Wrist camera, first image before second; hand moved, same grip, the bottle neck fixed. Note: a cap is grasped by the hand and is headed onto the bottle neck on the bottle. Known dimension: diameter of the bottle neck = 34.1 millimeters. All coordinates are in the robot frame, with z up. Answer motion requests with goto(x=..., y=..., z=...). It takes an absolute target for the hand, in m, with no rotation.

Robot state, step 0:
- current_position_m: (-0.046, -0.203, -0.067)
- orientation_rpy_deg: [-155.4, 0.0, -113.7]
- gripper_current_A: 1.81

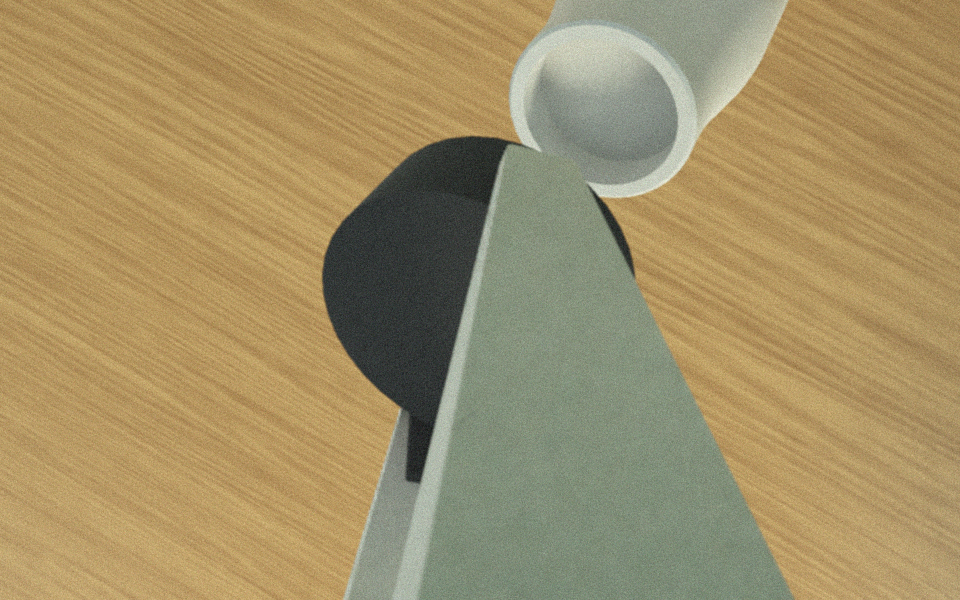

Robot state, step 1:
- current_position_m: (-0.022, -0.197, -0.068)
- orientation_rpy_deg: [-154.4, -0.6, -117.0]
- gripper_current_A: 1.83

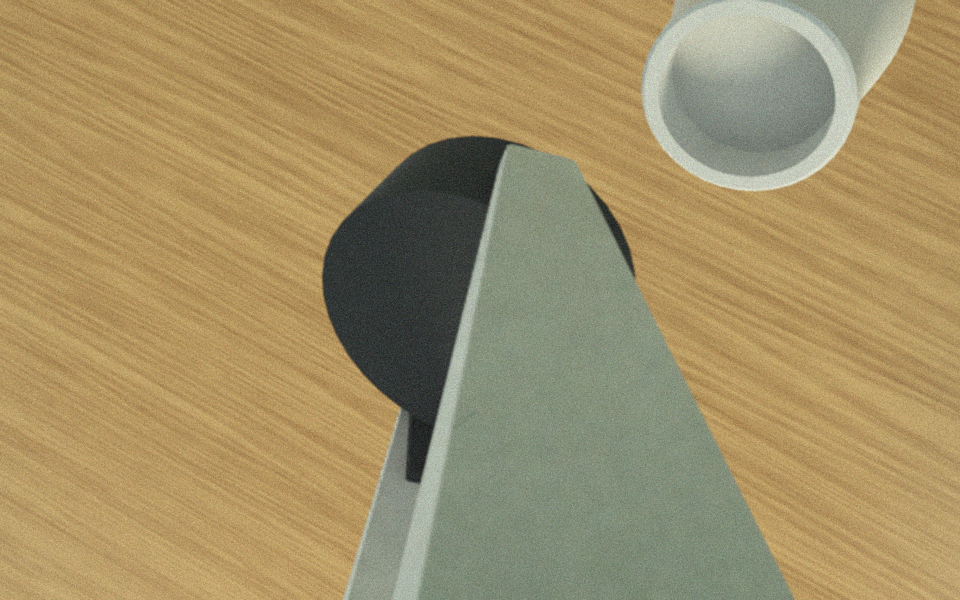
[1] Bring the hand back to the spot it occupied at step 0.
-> goto(x=-0.046, y=-0.203, z=-0.067)
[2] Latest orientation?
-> [-154.4, -0.6, -117.0]
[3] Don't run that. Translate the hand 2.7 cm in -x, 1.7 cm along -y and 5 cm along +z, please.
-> goto(x=-0.049, y=-0.214, z=-0.018)
